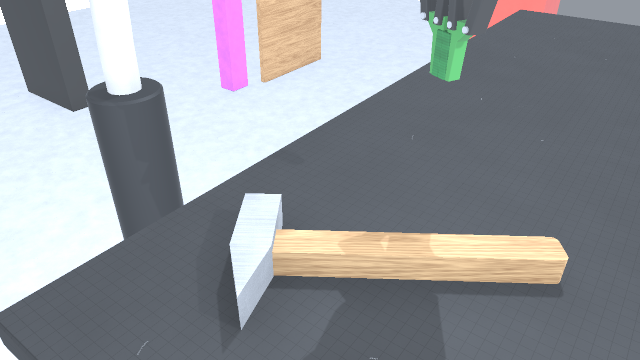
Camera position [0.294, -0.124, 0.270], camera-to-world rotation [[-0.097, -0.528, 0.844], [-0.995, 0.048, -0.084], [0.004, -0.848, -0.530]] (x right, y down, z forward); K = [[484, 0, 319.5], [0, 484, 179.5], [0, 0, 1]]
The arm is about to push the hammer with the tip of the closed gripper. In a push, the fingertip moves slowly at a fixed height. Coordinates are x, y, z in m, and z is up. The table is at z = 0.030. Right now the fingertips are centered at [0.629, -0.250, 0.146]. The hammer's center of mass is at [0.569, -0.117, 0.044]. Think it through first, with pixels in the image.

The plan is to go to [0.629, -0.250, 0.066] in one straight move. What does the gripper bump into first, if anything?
Path of the gripper's tip: [444, 75] to [430, 169]
Height above the table: 0.116 m to 0.036 m
Nothing is in the way.
Answer: Nothing
